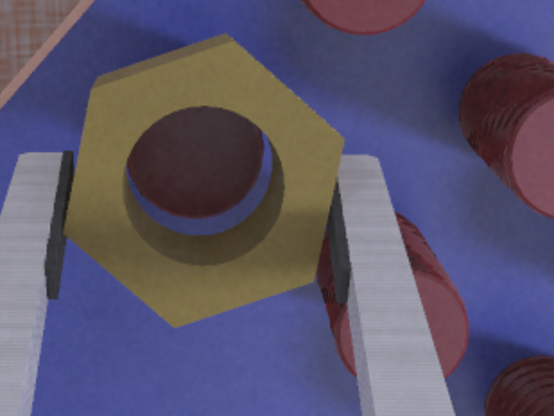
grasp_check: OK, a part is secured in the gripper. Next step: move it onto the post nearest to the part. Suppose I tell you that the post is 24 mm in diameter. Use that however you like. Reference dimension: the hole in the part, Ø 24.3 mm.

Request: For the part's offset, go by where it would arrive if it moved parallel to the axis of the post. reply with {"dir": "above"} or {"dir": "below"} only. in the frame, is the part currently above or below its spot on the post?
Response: {"dir": "below"}

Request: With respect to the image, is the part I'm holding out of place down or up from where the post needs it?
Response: down

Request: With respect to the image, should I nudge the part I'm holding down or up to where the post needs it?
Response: up

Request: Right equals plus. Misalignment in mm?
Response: 1 mm

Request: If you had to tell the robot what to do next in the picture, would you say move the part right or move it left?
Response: I'd say move it left.

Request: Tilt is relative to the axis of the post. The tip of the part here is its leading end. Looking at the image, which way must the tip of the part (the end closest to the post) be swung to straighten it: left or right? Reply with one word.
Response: right

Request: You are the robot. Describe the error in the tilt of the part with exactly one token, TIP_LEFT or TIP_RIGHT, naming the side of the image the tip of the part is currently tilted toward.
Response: TIP_LEFT

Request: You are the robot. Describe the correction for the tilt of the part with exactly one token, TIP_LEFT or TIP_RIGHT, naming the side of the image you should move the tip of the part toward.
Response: TIP_RIGHT

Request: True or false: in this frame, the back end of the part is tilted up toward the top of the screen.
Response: True

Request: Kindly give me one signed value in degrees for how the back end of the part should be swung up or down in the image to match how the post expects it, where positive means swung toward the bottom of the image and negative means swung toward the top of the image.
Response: +4°

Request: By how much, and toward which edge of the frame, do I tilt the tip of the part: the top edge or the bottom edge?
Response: 4° toward the top edge
